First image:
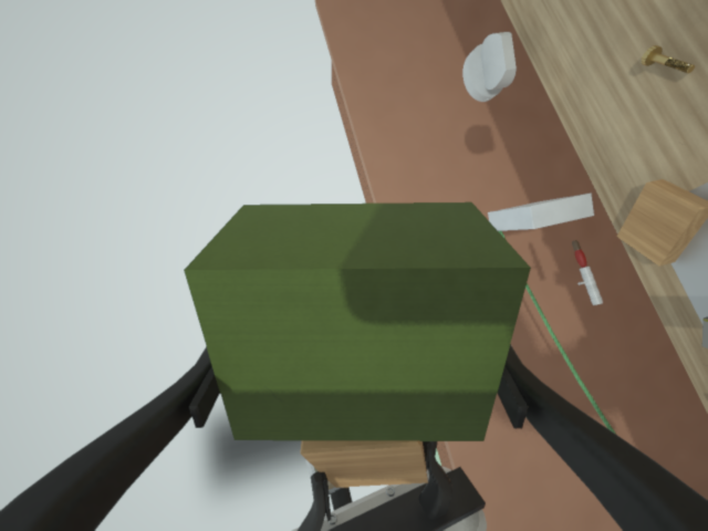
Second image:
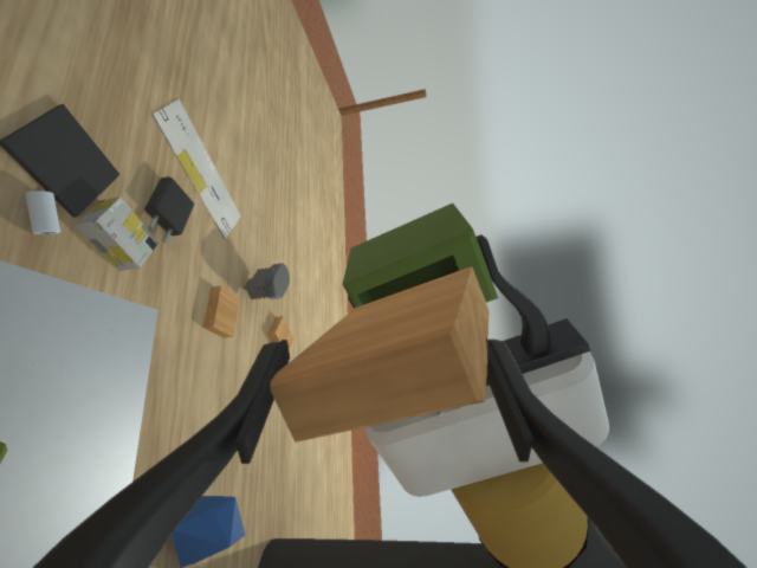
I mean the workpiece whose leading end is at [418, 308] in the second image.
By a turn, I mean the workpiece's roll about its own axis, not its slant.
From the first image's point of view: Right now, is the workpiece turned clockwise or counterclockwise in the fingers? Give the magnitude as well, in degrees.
23° clockwise
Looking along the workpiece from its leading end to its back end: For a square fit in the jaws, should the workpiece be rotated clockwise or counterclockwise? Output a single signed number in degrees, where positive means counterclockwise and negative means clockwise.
23
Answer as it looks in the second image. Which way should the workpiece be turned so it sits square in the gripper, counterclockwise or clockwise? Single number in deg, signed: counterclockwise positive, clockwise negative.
-23
